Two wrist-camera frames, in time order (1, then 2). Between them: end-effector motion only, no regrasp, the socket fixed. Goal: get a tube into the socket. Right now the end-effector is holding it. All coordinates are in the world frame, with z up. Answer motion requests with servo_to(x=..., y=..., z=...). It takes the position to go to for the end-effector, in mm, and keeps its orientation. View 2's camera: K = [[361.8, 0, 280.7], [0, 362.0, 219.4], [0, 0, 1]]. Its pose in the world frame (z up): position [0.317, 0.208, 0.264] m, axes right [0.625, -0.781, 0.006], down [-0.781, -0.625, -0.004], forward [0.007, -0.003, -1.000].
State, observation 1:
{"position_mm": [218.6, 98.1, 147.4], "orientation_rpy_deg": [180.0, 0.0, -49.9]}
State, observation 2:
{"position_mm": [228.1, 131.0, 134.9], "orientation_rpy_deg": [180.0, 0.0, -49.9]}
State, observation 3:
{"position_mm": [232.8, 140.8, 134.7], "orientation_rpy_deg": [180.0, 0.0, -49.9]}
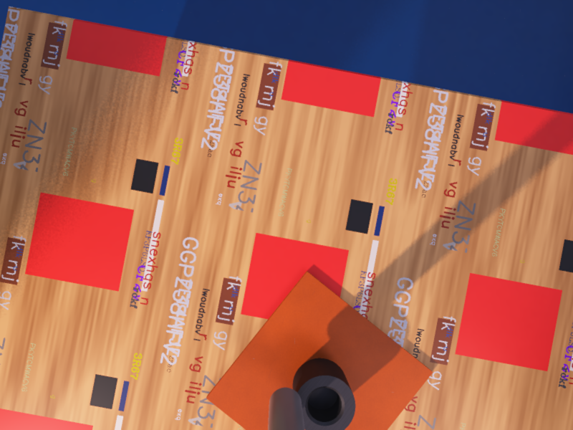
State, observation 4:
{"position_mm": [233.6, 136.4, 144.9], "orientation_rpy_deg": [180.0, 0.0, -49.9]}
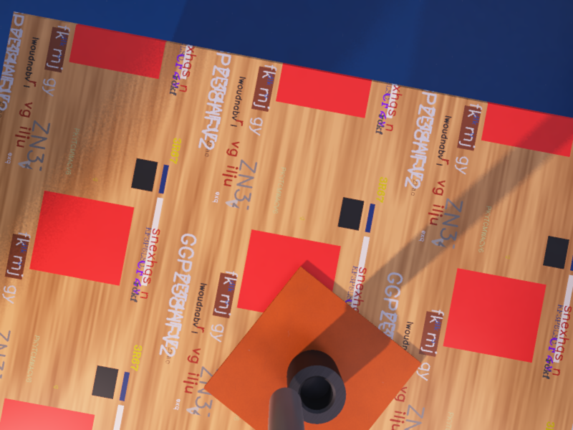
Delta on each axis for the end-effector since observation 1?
[15.0, 38.3, -2.5]
